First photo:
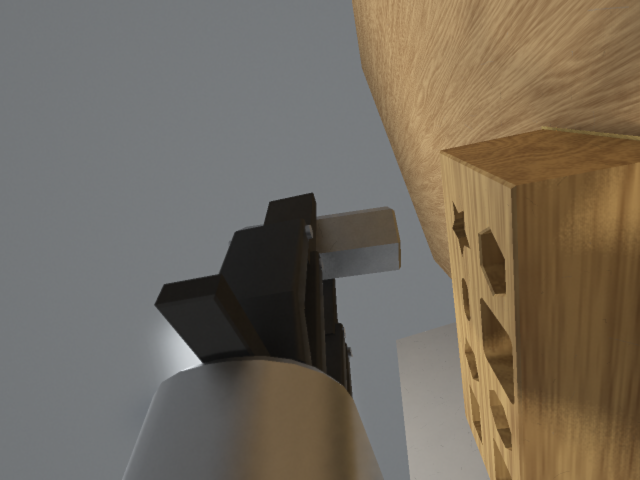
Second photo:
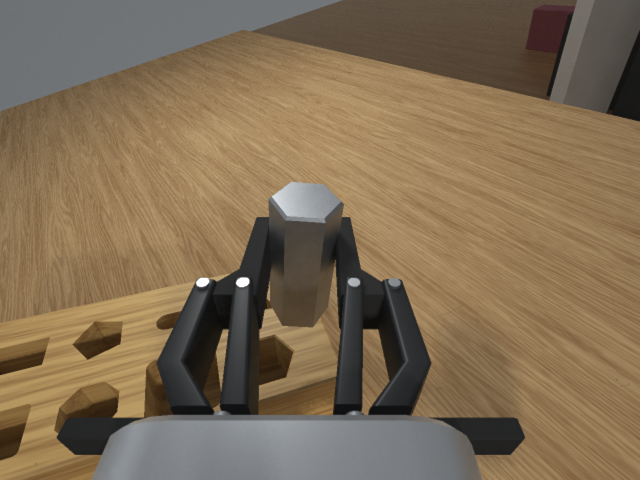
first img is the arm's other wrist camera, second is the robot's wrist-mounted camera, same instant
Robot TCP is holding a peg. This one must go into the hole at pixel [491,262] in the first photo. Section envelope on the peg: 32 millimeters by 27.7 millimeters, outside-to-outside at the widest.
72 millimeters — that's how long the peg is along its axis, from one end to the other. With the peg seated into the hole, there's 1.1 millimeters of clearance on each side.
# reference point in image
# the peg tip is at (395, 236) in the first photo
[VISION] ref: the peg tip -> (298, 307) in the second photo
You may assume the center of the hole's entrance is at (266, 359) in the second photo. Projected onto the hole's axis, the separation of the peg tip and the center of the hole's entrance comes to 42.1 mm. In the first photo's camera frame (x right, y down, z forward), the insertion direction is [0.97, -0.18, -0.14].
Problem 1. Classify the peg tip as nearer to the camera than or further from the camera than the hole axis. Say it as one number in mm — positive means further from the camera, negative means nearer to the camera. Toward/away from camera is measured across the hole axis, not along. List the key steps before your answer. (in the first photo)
The first photo: tip at (395, 236), hole at (491, 262)
The second photo: tip at (298, 307), hole at (266, 359)
Let g be the gap along the axis, d the offset away from the first photo's camera, and s the offset downward in the first photo
s ≈ -19.5 mm
In the first photo it looks 37.1 mm out along the axis: 0.96 g + 0.29 d + 0.02 s = 37.1
In the second photo it looks 23.6 mm out along the axis: 0.54 g + 0.73 d - 0.42 s = 23.6
Solving: g = 42.1 mm, d = -10.0 mm
Answer: -10.0
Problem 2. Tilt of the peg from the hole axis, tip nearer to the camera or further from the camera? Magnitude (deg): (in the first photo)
further, 4°
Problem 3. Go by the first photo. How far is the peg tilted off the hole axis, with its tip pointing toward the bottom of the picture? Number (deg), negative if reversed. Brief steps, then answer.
Tip at (395, 236)
30 mm back along its center line: (331, 245)
If it were straight, that would be at (332, 247)
The difference has a component of 2.1 px toward the top of the picture
At about 2.1 px/mm, that's 2.1 / 2.1 = 1.0 mm
Its tail end leans asin(1.0 / 30) = 2° that way, so its tip points toward the bottom of the picture
Answer: 2
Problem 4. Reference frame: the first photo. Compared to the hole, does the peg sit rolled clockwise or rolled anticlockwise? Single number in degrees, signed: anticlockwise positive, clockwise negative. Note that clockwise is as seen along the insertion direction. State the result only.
-19
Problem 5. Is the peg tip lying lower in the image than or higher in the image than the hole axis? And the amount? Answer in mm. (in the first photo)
higher, 19.5 mm
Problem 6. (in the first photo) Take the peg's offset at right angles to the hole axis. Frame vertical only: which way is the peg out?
Toward the top
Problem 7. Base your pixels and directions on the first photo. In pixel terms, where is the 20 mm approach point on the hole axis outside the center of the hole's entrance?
(447, 269)
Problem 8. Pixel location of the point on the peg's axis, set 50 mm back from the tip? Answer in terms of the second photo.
(303, 239)
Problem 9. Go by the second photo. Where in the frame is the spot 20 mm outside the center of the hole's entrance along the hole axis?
(263, 339)
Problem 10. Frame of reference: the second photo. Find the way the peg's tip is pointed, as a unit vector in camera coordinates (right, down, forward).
[-0.08, 0.75, 0.65]
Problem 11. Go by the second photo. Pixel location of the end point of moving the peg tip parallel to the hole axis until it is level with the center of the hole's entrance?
(300, 350)
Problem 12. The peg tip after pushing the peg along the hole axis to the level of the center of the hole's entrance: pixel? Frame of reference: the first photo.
(489, 219)
